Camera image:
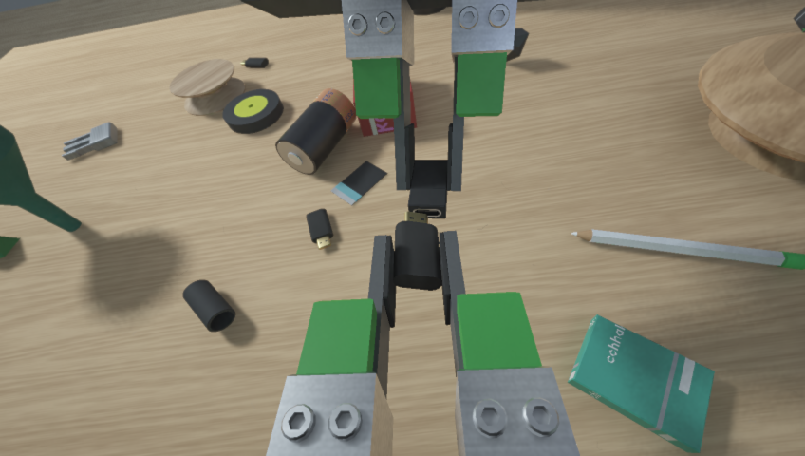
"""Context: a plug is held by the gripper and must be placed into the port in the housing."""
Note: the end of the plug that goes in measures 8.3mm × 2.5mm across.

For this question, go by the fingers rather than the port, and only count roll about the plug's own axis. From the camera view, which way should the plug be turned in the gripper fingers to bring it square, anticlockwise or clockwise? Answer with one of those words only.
anticlockwise
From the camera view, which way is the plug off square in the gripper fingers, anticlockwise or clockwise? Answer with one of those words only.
clockwise
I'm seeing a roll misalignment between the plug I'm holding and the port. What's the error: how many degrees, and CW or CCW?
15° CW
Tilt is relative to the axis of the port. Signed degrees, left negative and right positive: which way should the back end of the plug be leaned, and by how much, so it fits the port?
-6°
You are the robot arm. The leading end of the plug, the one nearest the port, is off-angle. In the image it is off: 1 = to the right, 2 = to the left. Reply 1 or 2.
2
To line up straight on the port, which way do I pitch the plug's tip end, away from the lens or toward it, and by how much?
Toward the lens, 9°
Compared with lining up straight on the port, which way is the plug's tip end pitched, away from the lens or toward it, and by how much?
Away from the lens, 9°
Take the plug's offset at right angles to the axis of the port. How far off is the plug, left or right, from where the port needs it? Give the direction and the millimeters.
3.7 mm left
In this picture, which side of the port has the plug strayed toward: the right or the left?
It has strayed toward the left.
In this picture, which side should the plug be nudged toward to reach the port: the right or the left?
It should be nudged toward the right.
